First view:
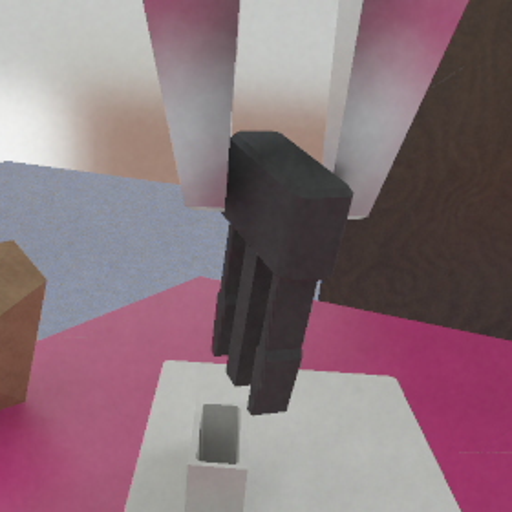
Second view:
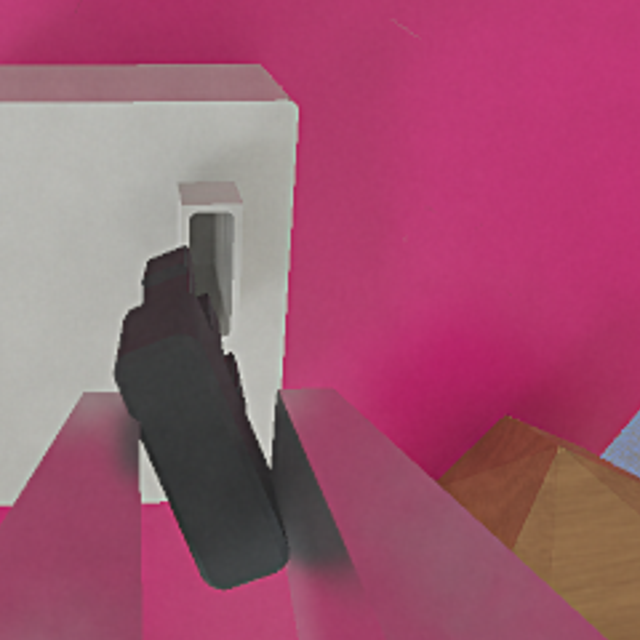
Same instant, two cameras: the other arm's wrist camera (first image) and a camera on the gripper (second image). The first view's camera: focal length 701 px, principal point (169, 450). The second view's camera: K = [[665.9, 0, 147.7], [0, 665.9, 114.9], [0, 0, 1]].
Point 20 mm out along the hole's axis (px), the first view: (227, 344)
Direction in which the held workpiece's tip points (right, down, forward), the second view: [0.04, -0.10, 0.99]
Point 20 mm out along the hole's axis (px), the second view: (223, 337)
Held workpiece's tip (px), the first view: (246, 379)
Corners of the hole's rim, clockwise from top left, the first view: (202, 403), (240, 406), (239, 464), (195, 461)
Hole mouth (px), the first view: (219, 431)
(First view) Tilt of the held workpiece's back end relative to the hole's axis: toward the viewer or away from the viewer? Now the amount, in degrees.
11° toward
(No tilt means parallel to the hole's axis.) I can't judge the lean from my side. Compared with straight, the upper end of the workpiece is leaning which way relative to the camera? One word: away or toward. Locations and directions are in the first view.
toward
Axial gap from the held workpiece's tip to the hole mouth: 12.7 mm
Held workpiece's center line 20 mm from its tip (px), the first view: (263, 291)
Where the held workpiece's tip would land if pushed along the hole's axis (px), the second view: (186, 276)
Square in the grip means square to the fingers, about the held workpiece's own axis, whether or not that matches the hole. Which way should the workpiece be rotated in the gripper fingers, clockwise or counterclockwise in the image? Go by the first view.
Clockwise
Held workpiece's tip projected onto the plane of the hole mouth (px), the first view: (241, 433)
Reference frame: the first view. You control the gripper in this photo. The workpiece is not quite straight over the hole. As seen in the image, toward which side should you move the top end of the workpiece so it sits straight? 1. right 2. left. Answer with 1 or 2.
2
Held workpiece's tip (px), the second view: (192, 312)
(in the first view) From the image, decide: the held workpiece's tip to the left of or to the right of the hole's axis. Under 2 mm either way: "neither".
Right
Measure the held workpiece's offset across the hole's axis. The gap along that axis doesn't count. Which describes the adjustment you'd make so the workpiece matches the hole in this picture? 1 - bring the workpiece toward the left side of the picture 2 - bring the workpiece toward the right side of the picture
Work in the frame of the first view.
1
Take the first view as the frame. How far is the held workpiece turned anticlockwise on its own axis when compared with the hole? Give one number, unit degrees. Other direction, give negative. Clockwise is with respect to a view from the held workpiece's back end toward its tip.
23
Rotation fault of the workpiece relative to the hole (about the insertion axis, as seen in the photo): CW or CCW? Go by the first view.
CCW
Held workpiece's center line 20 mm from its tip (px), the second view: (195, 365)
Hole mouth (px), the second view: (210, 276)
